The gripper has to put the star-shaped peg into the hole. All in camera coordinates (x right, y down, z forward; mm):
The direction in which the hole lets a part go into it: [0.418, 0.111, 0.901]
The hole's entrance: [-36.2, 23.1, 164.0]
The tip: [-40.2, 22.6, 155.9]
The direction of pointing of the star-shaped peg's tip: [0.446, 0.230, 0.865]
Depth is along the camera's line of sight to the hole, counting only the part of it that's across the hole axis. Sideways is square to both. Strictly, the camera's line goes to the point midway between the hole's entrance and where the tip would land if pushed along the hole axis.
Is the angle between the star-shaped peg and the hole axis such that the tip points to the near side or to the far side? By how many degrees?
Near side, 2°
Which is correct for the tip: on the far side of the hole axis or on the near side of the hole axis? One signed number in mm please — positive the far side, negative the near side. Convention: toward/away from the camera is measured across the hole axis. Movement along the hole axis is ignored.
0.2
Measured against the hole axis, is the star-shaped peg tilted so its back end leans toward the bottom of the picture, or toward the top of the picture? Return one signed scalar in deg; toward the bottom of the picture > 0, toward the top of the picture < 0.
-7
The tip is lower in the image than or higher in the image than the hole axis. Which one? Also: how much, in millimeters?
Lower, 0.5 mm
